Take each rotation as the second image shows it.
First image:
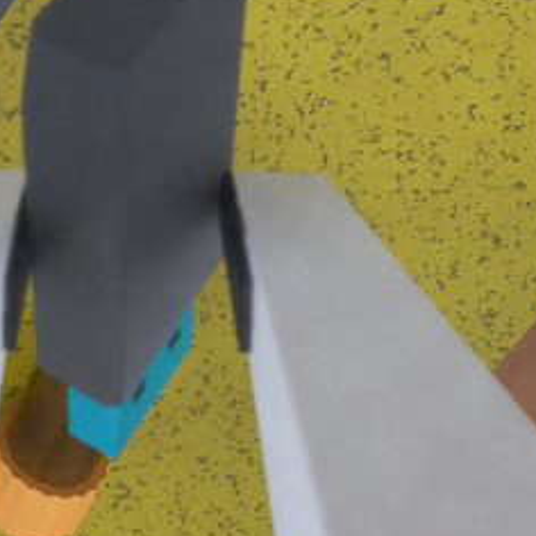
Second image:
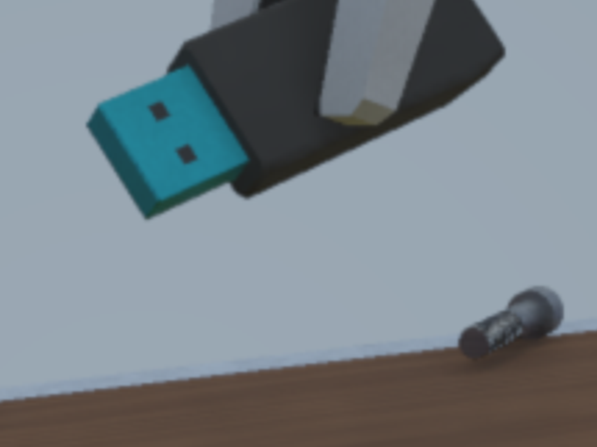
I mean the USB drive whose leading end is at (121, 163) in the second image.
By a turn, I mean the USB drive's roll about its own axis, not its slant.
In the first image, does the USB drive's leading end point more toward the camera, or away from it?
Away
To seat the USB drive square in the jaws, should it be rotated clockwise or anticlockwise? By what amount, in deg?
32° clockwise
